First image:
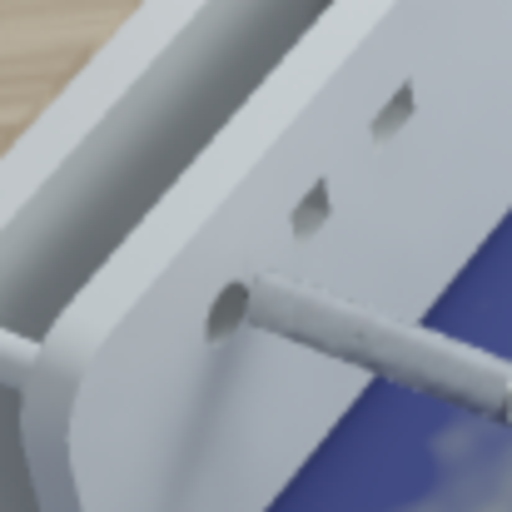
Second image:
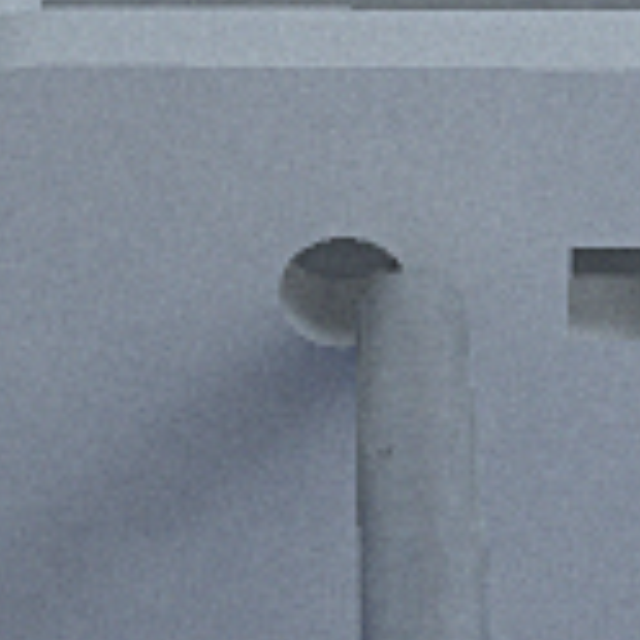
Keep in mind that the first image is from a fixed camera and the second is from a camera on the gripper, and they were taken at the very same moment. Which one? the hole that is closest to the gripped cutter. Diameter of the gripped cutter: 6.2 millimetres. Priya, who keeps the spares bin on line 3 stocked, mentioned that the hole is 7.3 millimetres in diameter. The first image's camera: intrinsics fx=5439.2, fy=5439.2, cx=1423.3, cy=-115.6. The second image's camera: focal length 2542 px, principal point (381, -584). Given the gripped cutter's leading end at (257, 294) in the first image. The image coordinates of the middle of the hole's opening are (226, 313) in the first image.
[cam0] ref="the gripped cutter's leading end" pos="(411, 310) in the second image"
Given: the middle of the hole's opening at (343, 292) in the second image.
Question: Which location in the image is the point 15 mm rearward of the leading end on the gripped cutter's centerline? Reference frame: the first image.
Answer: (379, 342)

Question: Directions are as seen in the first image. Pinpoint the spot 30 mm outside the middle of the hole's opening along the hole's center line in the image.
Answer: (472, 411)

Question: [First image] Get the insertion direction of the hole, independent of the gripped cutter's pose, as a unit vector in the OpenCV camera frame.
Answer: [-0.90, -0.31, 0.30]

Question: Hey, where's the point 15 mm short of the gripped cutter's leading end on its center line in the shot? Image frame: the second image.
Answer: (420, 508)

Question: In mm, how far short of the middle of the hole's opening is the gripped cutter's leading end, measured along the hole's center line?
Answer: 1 mm

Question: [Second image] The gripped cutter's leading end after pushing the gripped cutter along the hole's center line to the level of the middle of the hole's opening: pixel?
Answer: (410, 294)

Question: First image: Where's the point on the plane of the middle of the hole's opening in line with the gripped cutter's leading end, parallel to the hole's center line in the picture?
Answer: (246, 290)

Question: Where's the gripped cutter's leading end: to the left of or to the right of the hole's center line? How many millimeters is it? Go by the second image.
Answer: 4 mm right

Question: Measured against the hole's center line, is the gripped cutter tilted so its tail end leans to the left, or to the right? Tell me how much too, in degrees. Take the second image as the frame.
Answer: 0°

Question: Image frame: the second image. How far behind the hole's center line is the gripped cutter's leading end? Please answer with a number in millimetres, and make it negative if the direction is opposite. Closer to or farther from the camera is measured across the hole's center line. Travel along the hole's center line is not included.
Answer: 0

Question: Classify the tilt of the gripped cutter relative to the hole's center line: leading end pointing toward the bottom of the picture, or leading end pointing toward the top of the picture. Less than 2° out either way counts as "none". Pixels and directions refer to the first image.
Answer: none
